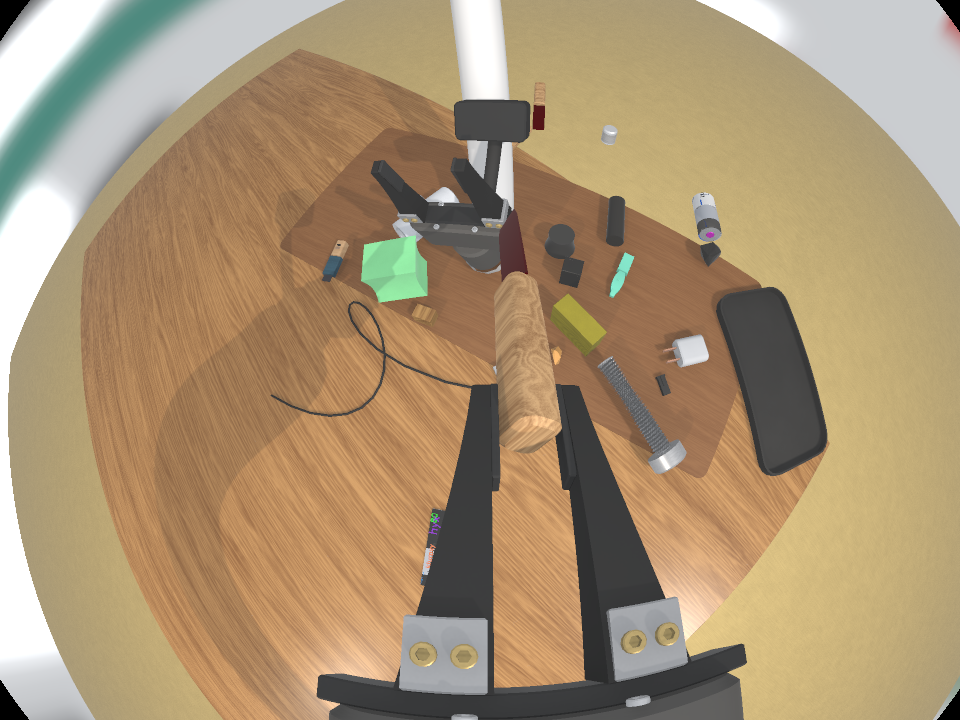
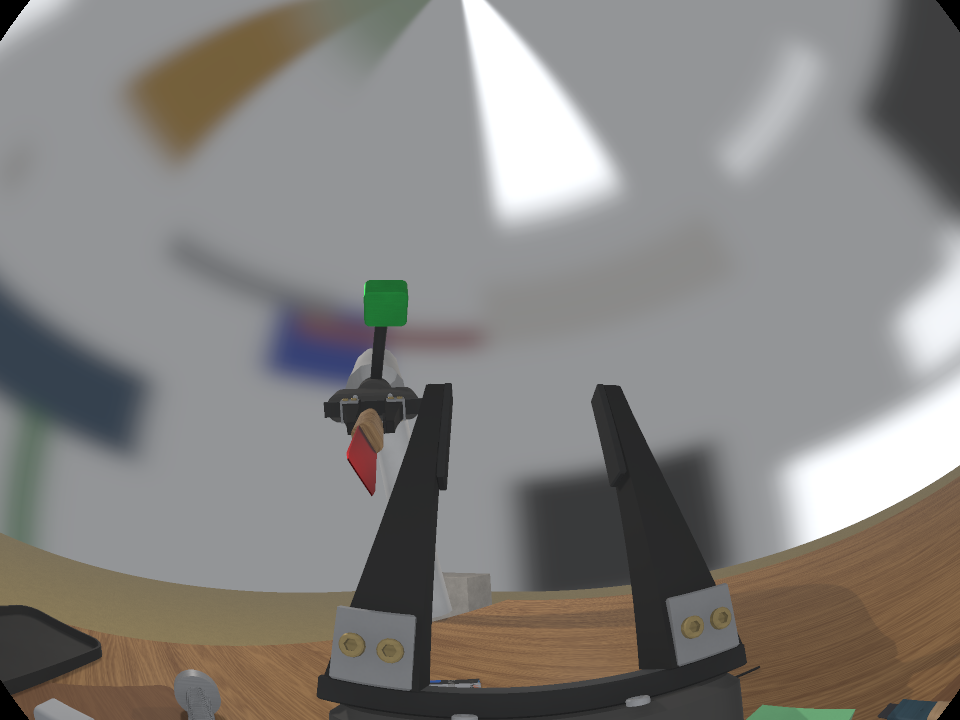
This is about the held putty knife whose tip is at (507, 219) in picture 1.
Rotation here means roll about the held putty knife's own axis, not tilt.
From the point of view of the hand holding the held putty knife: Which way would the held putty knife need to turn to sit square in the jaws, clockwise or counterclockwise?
Counterclockwise
